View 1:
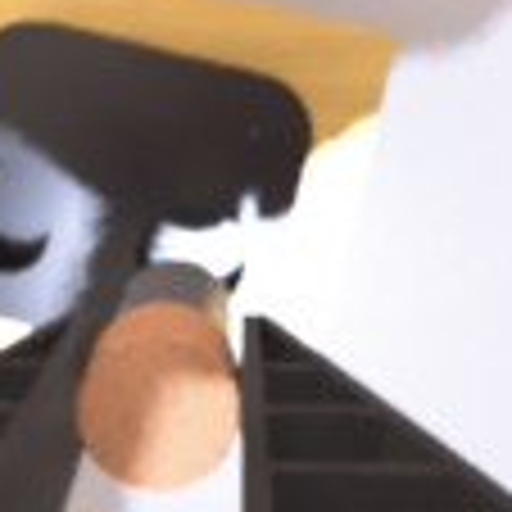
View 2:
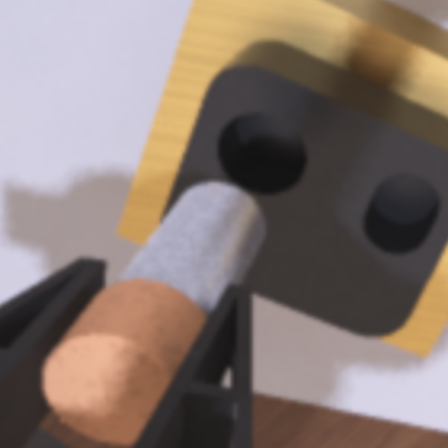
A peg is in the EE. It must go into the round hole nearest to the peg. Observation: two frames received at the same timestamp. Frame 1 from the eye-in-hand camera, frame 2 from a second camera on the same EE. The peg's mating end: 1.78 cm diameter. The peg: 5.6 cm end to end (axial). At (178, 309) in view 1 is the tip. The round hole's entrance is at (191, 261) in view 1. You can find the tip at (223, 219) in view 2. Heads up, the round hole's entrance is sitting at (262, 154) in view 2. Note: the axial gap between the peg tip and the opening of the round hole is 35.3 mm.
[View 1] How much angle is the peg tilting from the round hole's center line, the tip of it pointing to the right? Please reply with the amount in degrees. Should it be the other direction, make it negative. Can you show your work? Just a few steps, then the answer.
Tip at (178, 309)
50 mm back along its center line: (160, 399)
If it were straight, that would be at (159, 403)
The difference has a component of 0.9 px to the right
At about 8.11 px/mm, that's 0.9 / 8.11 = 0.1 mm
Its tail end leans asin(0.1 / 50) = 0° that way
=> 0
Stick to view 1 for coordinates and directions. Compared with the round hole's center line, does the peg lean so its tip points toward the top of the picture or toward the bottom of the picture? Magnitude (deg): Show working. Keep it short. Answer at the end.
Tip at (178, 309)
50 mm back along its center line: (160, 399)
If it were straight, that would be at (159, 403)
The difference has a component of 4.6 px toward the top of the picture
At about 7.96 px/mm, that's 4.6 / 7.96 = 0.6 mm
Its tail end leans asin(0.6 / 50) = 1° that way, so its tip points toward the bottom of the picture
=> Down, 1 deg
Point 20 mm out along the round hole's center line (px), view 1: (187, 284)
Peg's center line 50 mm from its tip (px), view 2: (125, 369)
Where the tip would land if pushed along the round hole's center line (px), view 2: (266, 152)
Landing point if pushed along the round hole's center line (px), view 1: (186, 265)
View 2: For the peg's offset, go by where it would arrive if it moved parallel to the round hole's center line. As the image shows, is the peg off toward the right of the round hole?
Yes
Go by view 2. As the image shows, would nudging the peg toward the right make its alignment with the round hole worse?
Yes
